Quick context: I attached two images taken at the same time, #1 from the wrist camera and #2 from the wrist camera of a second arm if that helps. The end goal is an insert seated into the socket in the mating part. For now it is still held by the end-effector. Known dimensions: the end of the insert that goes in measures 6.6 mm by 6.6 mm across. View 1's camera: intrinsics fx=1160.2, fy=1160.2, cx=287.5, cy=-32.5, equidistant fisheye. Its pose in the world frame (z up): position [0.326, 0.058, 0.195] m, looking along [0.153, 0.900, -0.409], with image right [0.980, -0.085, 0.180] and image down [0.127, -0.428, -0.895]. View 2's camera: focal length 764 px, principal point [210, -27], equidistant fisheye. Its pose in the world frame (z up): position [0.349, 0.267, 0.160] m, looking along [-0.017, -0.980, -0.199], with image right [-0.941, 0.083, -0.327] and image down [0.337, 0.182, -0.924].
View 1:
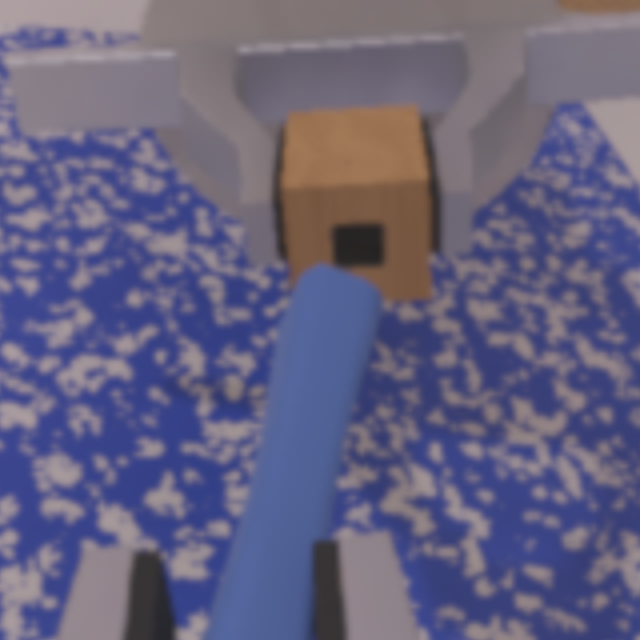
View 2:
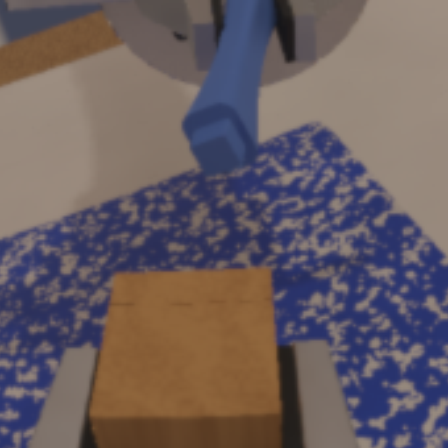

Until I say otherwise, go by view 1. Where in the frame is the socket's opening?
[358, 245]
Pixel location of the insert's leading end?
[335, 292]
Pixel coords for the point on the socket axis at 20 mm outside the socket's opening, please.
[361, 330]
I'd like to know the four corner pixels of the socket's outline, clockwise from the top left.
[332, 226], [382, 223], [384, 264], [335, 267]
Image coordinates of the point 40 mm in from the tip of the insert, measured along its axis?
[278, 545]
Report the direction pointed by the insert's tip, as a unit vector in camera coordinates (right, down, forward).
[0.16, -0.32, 0.94]
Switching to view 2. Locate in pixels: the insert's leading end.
[215, 157]
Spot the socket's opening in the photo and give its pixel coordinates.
[198, 324]
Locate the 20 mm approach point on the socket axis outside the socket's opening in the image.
[202, 235]
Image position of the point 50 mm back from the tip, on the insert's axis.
[246, 30]
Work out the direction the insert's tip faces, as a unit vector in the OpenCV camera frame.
[-0.14, 0.33, -0.94]
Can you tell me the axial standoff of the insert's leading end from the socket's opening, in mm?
26.5 mm
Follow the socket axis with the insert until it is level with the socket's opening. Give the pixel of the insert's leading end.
[213, 266]
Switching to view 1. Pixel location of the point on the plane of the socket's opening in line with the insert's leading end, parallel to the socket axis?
[334, 181]
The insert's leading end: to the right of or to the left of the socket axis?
Left
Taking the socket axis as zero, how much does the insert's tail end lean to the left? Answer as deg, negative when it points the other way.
7
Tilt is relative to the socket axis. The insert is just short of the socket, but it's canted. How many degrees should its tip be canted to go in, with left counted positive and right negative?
+7°
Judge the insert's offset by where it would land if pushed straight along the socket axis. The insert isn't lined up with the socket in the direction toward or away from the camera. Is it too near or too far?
Too near
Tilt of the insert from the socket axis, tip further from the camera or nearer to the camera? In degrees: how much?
0 degrees
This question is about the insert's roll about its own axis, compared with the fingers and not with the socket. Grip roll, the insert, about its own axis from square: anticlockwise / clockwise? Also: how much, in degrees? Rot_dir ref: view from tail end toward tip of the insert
Clockwise, 23 degrees
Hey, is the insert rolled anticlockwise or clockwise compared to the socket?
Clockwise
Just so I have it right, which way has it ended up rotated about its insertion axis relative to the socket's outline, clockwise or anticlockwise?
Clockwise
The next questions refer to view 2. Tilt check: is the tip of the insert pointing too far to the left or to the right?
left
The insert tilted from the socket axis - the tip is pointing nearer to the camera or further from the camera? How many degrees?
Further, 1 degree
